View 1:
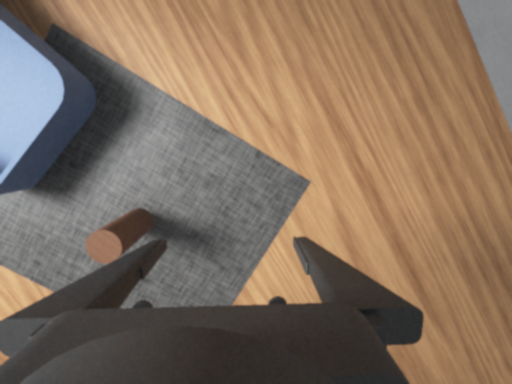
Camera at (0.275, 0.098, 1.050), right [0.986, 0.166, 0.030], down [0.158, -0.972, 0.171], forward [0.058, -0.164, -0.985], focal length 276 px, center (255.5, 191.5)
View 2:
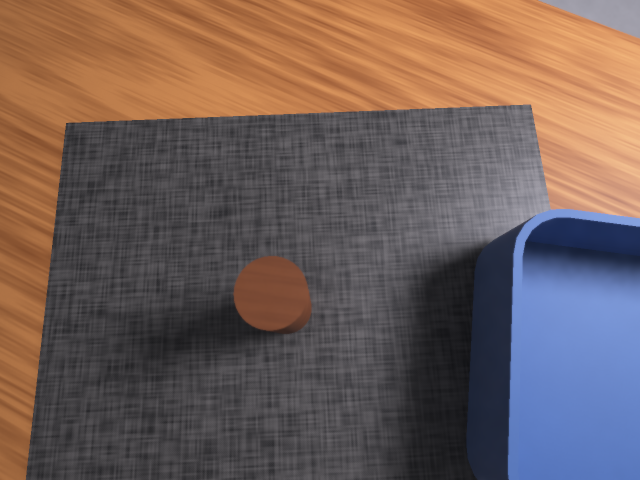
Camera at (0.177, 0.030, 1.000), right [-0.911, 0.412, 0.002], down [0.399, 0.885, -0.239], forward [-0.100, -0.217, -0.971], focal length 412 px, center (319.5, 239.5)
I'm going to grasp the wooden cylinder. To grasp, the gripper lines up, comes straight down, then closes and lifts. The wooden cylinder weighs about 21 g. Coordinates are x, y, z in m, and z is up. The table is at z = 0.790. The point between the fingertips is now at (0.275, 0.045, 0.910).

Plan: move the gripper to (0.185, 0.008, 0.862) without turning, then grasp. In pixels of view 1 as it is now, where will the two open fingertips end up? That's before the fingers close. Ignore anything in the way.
(52, 250) and (148, 248)

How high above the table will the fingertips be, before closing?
0.072 m

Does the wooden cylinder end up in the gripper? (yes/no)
no
